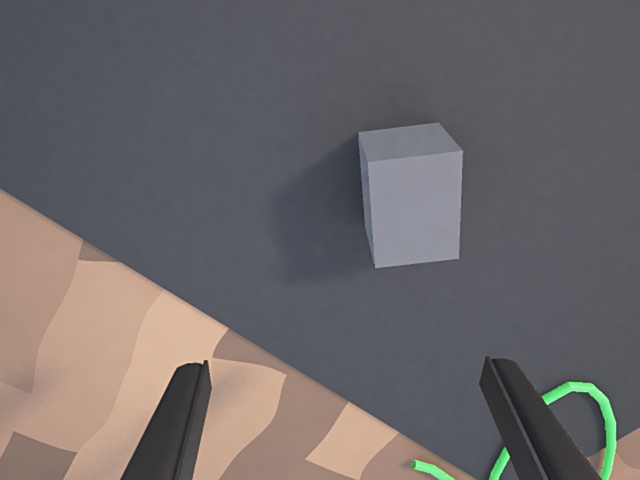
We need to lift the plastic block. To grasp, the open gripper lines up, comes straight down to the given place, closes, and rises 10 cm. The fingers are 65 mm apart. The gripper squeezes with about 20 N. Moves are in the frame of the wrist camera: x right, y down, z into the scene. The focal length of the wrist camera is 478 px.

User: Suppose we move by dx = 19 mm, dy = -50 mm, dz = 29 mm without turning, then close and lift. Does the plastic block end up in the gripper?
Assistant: Yes.
